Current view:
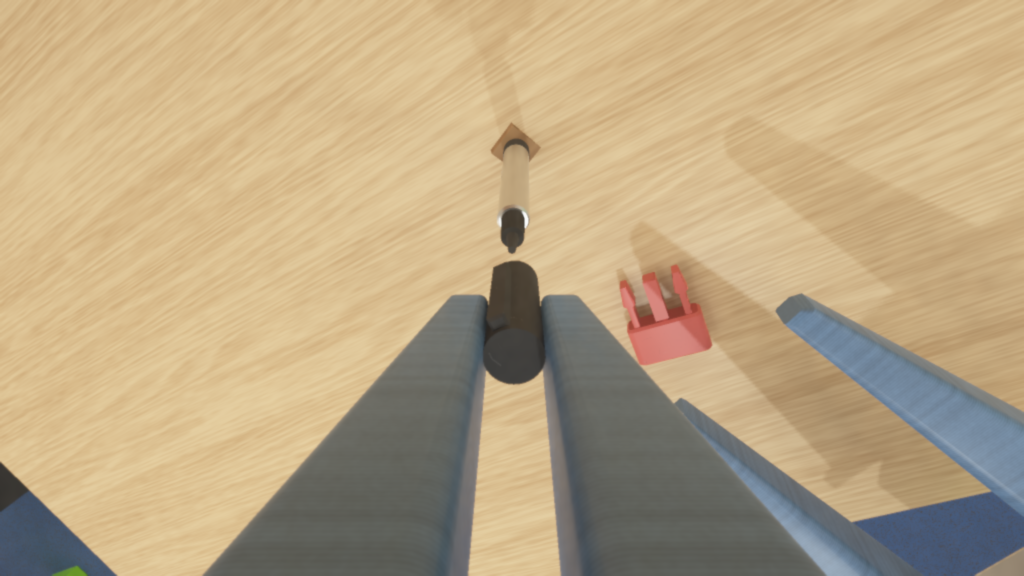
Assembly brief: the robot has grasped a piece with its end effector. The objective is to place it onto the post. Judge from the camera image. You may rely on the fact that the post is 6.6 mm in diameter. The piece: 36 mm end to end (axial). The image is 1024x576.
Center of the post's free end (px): (511, 250)
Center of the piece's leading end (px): (515, 281)
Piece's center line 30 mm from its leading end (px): (514, 340)
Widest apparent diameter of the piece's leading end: 46 px
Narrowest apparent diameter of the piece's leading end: 43 px
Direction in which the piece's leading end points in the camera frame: [0.01, -0.36, 0.93]
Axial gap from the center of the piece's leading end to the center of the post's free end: 10.2 mm
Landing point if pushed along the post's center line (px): (515, 260)
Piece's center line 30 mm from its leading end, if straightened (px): (512, 368)

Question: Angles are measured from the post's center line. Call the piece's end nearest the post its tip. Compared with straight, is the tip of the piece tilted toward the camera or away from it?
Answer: The tip is tilted 11° away from the camera.

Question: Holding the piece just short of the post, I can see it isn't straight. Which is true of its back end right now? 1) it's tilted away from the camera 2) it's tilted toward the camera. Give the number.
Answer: 2

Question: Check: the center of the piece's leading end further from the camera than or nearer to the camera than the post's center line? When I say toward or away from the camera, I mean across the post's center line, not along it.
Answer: Further

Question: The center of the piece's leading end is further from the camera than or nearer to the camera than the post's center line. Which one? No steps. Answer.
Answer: Further
